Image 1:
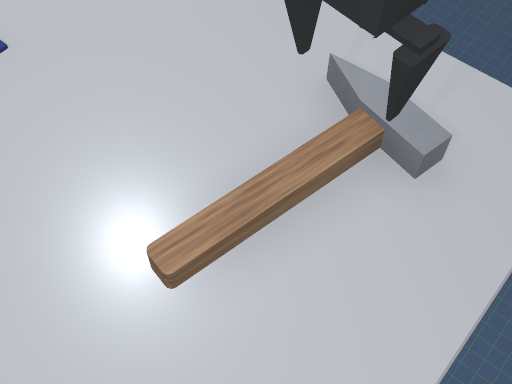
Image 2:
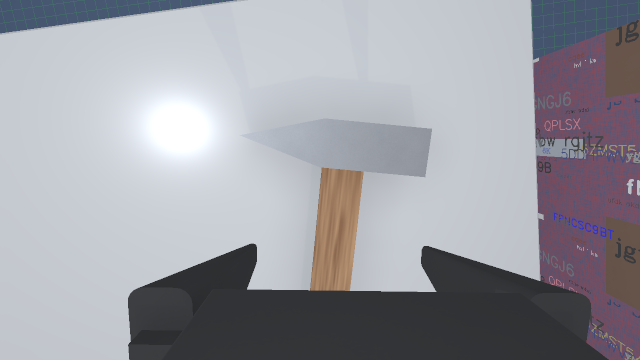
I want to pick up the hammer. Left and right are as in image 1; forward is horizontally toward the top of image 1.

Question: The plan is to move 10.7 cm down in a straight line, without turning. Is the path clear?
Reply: No.
